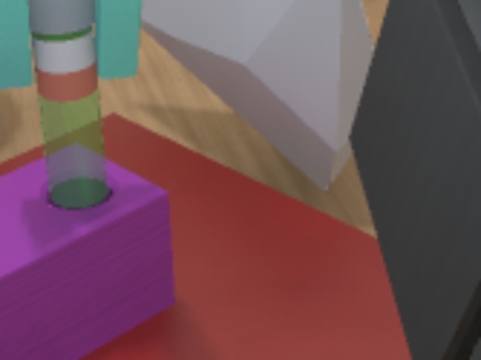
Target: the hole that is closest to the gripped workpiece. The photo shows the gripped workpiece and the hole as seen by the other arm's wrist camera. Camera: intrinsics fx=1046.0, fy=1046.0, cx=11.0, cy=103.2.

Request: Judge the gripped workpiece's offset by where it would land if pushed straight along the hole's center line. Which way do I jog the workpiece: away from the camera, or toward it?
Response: away
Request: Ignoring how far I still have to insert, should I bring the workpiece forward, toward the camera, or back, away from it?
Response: I should bring it back.
